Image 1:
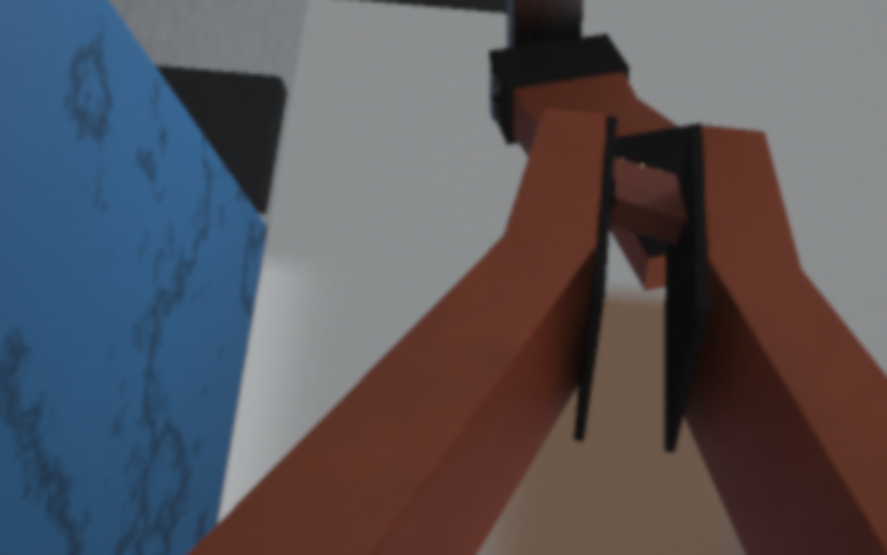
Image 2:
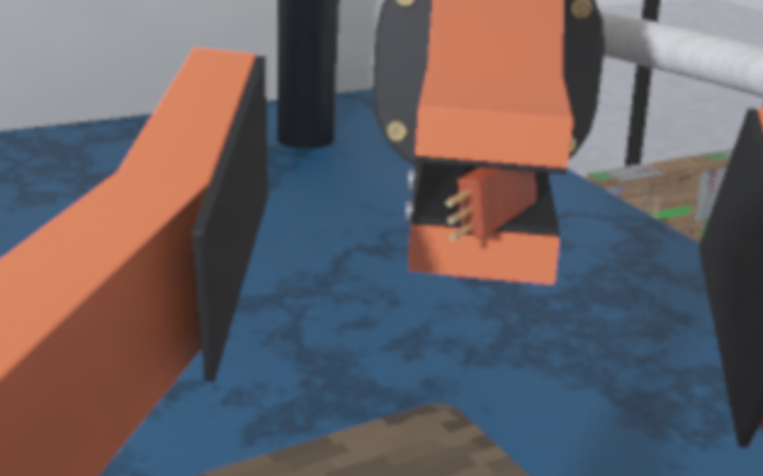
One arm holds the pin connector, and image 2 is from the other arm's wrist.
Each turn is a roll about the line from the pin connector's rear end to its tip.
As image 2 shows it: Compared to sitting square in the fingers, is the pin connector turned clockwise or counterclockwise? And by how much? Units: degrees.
Counterclockwise, 9.9°
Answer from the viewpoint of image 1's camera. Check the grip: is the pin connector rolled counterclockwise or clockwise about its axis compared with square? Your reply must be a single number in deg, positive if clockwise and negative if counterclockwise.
9.9
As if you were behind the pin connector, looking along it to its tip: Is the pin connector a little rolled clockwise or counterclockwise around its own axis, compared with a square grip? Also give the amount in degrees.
Clockwise, 9.9°
